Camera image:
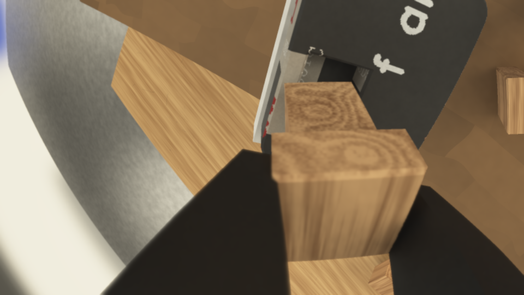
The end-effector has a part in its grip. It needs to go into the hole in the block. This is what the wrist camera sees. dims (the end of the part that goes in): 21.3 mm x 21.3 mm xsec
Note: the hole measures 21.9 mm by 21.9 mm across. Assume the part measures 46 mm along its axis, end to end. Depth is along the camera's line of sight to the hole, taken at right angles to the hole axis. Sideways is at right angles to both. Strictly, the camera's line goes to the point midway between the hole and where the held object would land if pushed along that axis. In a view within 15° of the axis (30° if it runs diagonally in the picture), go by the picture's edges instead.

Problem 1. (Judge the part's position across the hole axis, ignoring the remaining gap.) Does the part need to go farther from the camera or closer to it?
Closer to the camera, by 2.3 mm.

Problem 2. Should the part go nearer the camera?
Yes

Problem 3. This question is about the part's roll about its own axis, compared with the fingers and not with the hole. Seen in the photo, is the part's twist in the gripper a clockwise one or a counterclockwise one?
It's a counterclockwise twist.

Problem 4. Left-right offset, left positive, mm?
6.4 mm

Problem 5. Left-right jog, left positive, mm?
-6.4 mm

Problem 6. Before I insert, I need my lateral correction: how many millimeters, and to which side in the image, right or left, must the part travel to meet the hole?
6.4 mm, right

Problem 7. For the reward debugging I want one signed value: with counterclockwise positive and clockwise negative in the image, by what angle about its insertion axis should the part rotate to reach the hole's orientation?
-16°

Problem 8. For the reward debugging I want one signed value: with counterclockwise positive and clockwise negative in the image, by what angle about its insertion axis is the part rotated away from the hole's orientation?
16°
